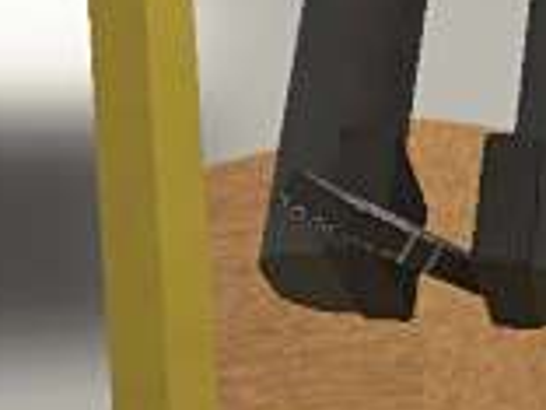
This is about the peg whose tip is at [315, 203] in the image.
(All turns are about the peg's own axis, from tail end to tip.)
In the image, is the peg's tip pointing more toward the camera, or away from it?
toward

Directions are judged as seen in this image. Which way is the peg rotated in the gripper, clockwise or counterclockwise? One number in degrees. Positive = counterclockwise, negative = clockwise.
-29
